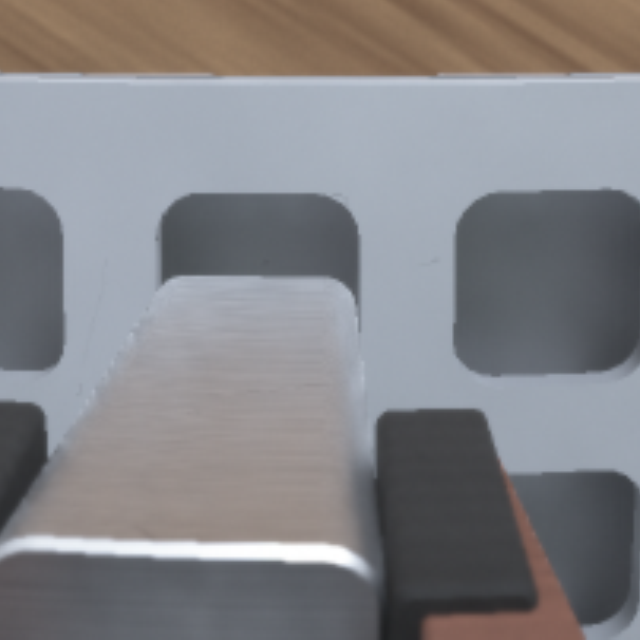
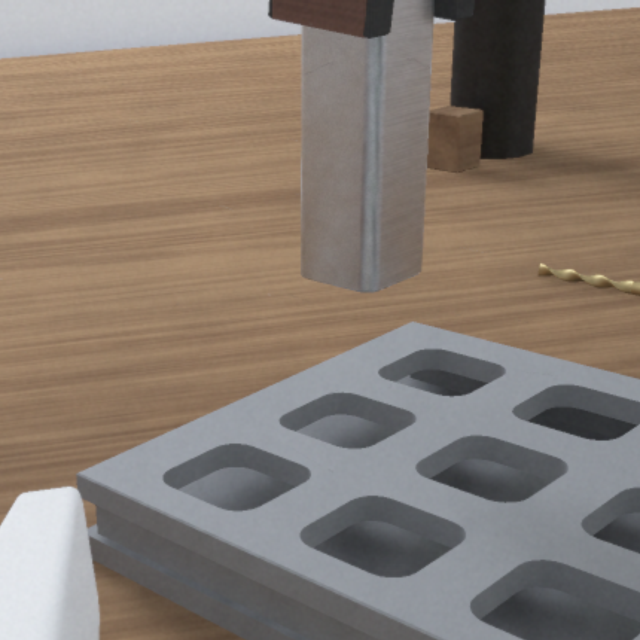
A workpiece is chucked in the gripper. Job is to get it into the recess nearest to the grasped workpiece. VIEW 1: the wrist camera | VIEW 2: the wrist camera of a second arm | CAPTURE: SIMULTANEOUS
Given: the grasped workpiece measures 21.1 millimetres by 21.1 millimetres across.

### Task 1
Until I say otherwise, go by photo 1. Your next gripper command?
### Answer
It's lined up and straight, so slide it straight in.
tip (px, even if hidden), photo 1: (254, 373)
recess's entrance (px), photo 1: (257, 292)
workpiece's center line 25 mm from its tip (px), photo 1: (240, 442)
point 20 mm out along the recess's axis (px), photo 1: (249, 325)
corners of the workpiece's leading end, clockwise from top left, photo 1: (157, 278), (351, 280), (351, 463), (160, 460)
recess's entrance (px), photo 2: (347, 419)
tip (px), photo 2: (360, 274)
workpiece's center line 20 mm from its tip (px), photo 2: (363, 185)
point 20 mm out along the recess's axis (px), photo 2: (349, 339)
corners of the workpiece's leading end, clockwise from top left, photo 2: (297, 276), (352, 255), (425, 271), (369, 294)
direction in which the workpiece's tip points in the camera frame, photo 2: [0.05, 0.91, 0.42]
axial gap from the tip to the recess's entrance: 35.7 mm
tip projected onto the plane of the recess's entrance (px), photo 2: (357, 419)
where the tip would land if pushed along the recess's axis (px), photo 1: (268, 306)
